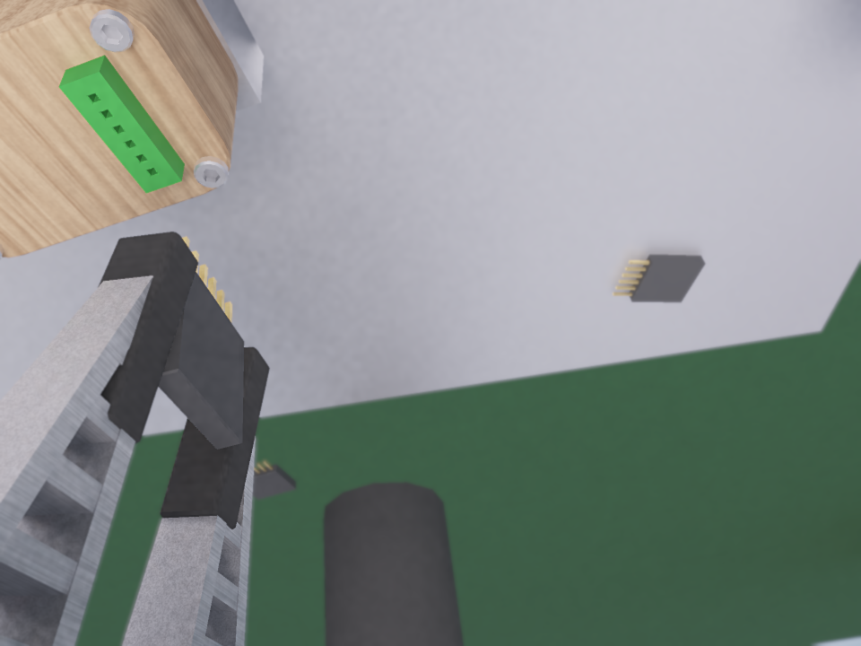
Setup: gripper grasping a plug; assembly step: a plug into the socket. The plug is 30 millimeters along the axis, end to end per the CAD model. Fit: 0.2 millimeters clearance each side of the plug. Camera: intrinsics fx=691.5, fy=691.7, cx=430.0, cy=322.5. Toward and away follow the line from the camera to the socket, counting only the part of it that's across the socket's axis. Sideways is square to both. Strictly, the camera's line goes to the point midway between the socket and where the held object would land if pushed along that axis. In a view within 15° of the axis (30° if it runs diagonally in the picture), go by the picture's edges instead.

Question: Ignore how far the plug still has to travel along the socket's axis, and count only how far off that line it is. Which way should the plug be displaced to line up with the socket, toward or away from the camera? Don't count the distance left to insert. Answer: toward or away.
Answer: toward
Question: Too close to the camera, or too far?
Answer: Too far.
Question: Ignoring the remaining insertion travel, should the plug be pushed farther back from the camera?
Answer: No.
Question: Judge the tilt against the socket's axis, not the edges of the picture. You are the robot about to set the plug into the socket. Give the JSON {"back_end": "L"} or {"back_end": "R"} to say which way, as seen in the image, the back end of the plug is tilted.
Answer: {"back_end": "R"}
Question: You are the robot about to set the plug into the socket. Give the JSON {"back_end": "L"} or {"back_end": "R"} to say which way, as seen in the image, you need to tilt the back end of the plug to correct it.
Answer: {"back_end": "L"}
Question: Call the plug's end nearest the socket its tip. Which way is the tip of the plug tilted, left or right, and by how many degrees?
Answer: Left, 2 degrees
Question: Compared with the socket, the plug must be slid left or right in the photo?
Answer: Left
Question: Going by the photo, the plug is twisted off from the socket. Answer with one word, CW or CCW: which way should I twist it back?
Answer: CCW
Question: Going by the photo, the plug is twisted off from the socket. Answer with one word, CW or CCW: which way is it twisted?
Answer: CW
